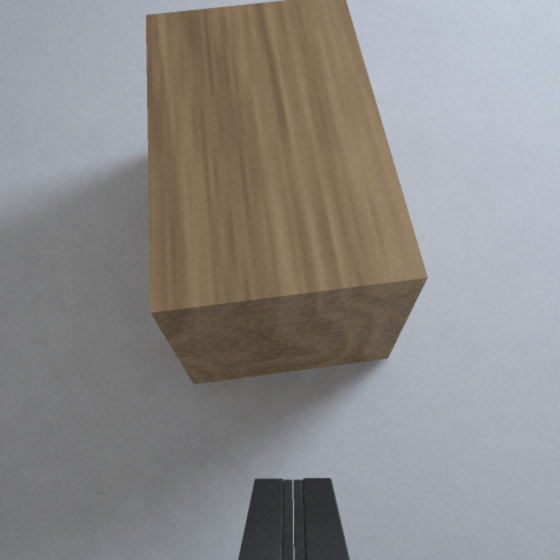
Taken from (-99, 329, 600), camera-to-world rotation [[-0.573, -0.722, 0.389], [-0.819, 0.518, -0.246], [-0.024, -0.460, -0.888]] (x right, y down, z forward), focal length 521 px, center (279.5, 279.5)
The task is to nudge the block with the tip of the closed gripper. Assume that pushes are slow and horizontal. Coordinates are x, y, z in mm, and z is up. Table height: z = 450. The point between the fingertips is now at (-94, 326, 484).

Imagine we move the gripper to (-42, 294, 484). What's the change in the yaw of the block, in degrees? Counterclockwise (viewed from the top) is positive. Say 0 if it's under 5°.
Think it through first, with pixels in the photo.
The push goes from (293, 516) to (274, 256).
In the photo, it goes mostly up.
The center of mass is at (268, 189). Projected to the push's height, it's at (267, 173).
The push's line passes through the center of mass.
Pushing up, through the center of mass, slides it with almost no turn.
Answer: 0
